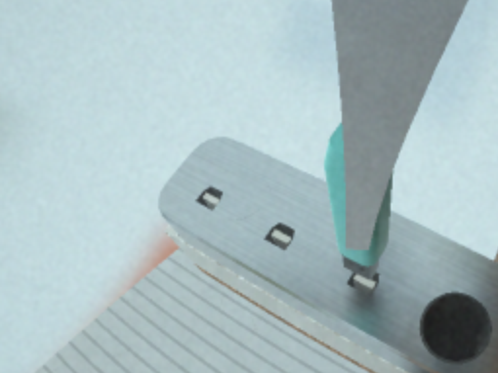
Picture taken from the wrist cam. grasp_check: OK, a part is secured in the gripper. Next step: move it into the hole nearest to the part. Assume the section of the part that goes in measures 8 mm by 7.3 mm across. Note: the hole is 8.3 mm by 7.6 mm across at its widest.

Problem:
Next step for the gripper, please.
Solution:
It's lined up and straight, so slide it straight in.
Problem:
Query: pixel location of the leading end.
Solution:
(363, 263)
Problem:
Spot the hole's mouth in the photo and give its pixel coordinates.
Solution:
(364, 279)
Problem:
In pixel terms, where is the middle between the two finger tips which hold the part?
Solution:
(355, 208)
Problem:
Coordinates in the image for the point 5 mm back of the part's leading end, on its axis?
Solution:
(363, 255)
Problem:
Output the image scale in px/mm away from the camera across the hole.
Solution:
3.2
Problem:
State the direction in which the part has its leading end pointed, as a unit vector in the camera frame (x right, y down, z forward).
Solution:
[0.10, 0.44, 0.89]
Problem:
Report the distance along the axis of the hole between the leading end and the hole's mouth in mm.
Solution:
13 mm
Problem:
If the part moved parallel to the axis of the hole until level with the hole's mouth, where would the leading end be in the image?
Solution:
(364, 279)
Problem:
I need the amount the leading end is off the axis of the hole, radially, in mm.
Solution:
0 mm
